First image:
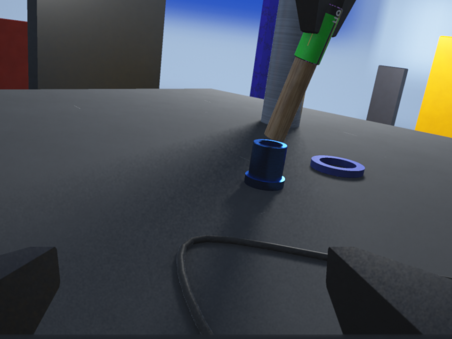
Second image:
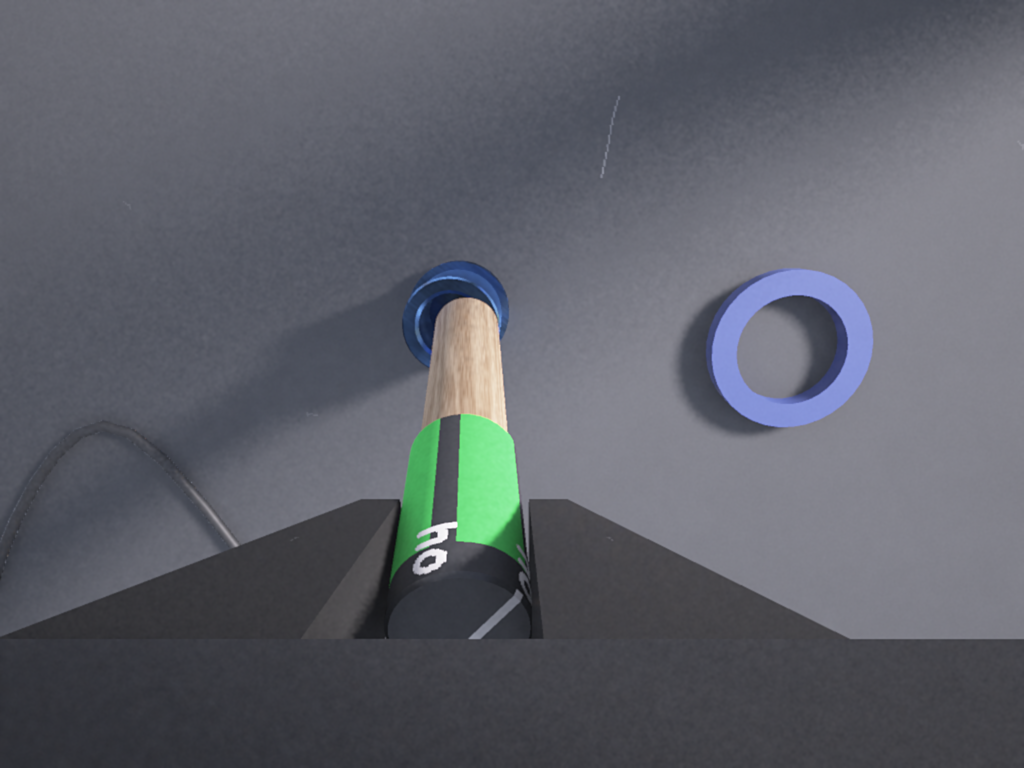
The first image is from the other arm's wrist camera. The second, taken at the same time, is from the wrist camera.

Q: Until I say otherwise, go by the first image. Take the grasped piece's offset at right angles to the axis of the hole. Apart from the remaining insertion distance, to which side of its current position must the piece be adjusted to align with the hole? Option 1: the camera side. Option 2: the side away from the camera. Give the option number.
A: 1

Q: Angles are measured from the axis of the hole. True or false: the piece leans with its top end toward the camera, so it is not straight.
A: True

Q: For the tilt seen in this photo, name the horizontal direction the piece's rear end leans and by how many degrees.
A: Right, 13°

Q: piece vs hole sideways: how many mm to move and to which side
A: 2 mm, left

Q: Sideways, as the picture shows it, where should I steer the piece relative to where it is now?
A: Further left
